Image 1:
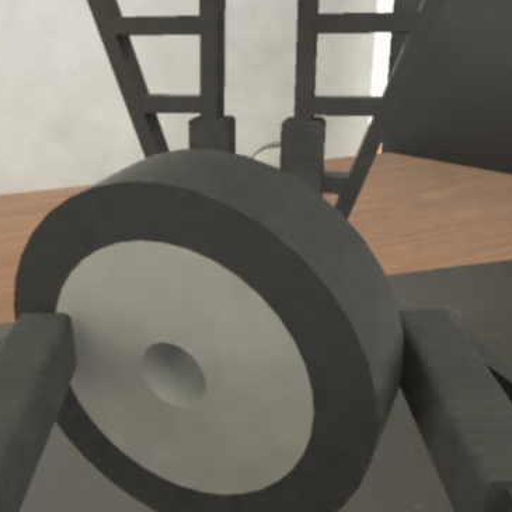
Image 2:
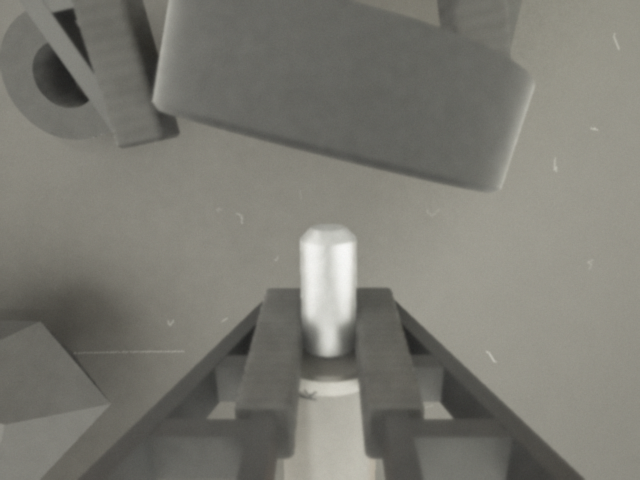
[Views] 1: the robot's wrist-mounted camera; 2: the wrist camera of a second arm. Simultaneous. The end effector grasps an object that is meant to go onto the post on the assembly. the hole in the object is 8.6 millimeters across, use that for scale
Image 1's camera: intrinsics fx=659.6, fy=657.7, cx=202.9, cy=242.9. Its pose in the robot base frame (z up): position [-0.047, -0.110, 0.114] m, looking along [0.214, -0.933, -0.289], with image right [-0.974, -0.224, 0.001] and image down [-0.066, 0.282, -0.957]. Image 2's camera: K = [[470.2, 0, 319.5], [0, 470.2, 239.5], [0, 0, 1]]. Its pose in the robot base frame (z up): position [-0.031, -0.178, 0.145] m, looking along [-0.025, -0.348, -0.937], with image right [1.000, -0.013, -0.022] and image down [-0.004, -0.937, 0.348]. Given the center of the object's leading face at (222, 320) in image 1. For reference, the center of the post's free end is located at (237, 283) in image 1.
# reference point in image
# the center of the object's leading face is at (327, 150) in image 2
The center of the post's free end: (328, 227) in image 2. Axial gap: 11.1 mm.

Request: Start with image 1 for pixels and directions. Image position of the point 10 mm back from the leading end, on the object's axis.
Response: (186, 360)

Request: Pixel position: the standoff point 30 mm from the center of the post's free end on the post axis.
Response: (187, 406)

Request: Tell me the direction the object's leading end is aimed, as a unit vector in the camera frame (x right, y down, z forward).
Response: [0.46, -0.39, 0.80]

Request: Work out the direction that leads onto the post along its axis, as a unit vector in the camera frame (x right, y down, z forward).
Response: [0.22, -0.38, 0.90]

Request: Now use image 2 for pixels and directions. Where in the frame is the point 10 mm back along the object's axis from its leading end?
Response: (345, 77)

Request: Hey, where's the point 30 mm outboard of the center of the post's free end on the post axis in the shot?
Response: (326, 2)

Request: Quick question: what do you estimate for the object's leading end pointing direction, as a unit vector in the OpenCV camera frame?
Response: [-0.24, 0.95, 0.21]

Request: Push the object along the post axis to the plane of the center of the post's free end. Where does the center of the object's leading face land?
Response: (328, 227)

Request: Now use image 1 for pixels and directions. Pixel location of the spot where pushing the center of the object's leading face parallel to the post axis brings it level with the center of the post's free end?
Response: (237, 283)

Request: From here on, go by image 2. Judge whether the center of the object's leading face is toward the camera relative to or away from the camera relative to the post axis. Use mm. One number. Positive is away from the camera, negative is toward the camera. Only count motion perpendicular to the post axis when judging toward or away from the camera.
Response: 0.0

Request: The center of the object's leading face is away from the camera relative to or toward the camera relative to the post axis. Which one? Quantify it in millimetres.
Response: 0.0 mm

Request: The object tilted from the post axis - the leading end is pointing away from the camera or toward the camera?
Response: Toward

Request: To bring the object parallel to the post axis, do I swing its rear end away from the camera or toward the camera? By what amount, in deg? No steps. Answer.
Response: Toward, 2.0 deg

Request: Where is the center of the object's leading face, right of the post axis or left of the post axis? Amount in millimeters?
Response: 0.0 mm

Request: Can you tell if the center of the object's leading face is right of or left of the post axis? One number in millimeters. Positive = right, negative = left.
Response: 0.0

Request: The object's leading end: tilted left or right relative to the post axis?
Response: Left

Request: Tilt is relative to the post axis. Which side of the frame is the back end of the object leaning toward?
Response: Right

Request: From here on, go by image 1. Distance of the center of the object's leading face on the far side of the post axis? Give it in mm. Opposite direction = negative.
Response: 0.0

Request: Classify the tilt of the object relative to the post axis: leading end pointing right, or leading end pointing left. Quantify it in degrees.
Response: Right, 12.7 deg
